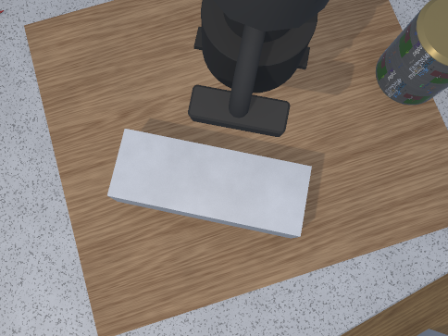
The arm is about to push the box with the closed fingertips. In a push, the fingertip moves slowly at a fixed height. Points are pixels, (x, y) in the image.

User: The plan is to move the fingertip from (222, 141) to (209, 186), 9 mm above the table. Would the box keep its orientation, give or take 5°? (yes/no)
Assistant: yes
